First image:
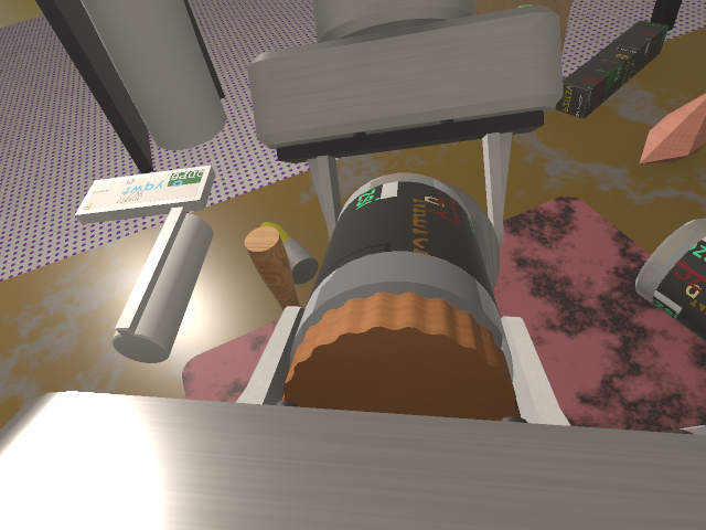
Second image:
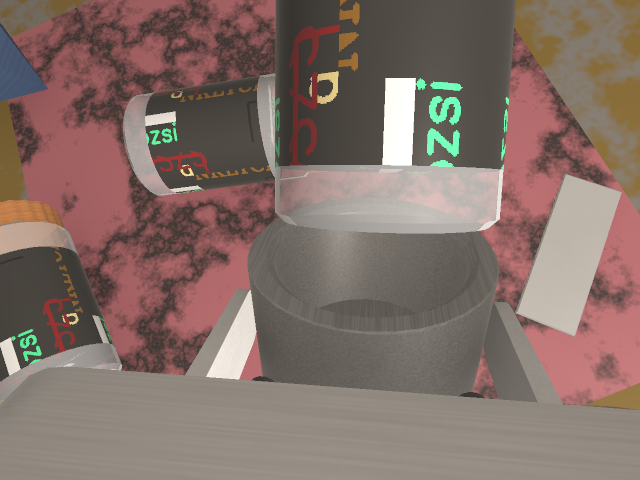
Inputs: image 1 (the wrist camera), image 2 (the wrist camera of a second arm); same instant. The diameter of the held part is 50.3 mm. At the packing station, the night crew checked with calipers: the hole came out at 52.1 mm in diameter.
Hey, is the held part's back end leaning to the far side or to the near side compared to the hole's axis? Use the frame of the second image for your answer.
Far side
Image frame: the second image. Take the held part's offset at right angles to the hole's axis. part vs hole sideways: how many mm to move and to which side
3.0 mm, left
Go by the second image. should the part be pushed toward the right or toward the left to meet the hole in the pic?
toward the left
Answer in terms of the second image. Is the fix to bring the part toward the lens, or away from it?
Away from the lens, 9.8 mm.
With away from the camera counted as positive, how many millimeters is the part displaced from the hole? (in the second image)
-9.8 mm
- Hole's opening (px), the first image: [415, 260]
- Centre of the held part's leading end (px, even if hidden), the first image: [403, 237]
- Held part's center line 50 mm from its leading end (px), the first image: [400, 310]
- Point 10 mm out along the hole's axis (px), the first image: [414, 262]
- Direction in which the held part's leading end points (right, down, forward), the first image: [0.11, -0.46, 0.88]
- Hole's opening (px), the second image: [369, 248]
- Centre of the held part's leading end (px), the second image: [382, 221]
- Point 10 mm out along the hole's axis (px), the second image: [370, 215]
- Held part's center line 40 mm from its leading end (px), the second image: [389, 41]
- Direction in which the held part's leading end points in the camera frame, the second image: [-0.02, 0.99, 0.13]
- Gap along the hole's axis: 13.6 mm
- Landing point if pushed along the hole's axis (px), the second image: [380, 269]
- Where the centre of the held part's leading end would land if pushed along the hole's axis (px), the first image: [405, 236]
